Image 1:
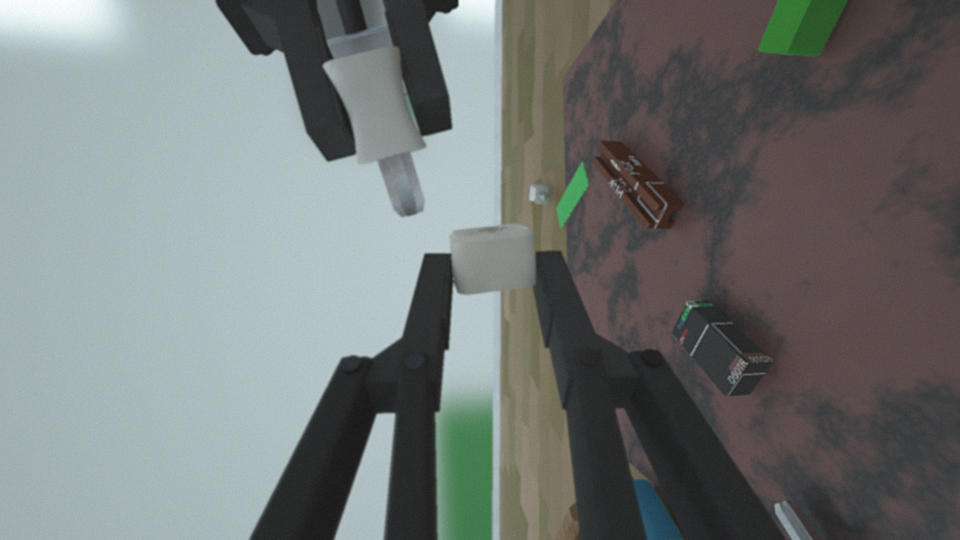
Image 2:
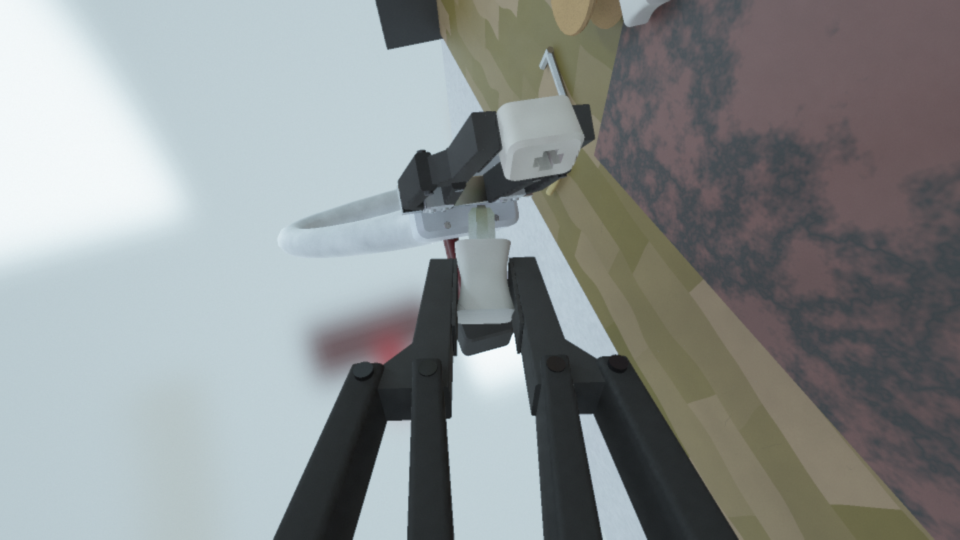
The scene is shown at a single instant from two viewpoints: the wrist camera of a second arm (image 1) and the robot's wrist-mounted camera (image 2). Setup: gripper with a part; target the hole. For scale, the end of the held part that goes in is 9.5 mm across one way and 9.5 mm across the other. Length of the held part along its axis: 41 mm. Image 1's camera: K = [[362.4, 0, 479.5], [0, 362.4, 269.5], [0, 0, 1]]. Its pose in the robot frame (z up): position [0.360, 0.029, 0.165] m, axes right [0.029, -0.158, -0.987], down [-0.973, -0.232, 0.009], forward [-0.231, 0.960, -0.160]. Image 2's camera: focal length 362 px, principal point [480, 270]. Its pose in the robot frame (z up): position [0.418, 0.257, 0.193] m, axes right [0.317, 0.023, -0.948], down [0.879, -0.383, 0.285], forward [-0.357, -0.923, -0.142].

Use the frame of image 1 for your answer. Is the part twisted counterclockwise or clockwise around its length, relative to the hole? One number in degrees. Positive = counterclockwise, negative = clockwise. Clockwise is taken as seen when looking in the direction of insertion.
0

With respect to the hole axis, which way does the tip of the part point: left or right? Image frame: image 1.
Right

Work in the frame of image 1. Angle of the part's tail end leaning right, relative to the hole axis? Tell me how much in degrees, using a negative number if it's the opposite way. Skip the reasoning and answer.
-10

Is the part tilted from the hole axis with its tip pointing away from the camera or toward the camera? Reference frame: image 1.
Away

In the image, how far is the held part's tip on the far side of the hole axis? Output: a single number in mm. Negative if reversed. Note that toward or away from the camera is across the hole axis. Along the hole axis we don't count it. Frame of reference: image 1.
-13.0

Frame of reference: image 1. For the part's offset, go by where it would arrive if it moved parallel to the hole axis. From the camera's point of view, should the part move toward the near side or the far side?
Toward the far side.
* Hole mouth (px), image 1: [493, 229]
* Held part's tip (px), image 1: [412, 214]
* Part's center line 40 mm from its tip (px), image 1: [366, 68]
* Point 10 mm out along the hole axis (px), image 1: [491, 199]
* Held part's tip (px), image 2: [480, 209]
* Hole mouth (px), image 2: [548, 160]
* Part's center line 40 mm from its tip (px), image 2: [484, 314]
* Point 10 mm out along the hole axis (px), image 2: [555, 183]
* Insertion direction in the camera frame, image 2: [-0.20, -0.91, 0.37]
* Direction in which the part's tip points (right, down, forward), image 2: [-0.03, -0.94, 0.34]
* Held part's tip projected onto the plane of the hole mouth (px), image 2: [476, 189]
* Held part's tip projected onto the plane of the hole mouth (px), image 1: [416, 243]
